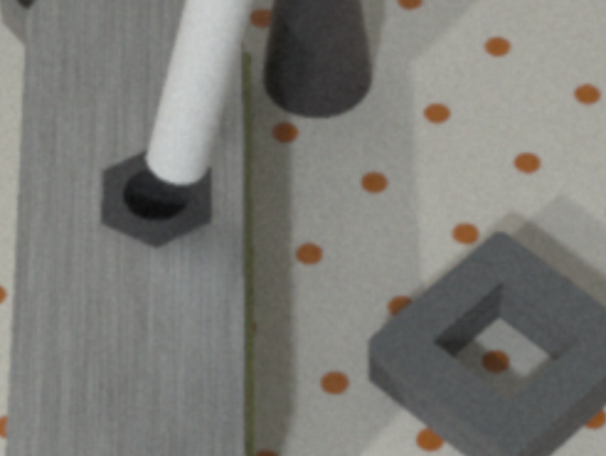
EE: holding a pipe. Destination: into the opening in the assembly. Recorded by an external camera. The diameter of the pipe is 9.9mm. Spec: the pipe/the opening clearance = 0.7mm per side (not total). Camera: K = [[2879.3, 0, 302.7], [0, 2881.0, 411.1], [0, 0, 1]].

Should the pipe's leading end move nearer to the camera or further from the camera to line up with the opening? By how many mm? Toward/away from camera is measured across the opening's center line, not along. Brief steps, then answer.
Tip at [177, 161], opening at [156, 194]
Gap along the axis ≈ 7.5 mm
Pushed straight in, it lands at [179, 190]
Its miss has a component of 1.9 px further from the camera
Scale that way ≈ 4.78 px/mm
Offset = 1.9 / 4.78 = 0.4 mm
=> 0.4 mm nearer
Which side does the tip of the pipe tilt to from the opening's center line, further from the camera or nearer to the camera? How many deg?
5° nearer
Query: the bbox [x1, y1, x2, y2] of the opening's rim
[122, 167, 190, 220]
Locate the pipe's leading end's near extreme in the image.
[179, 183]
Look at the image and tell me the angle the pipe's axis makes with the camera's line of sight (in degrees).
46
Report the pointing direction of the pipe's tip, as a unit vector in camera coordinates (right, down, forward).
[-0.22, 0.63, 0.75]
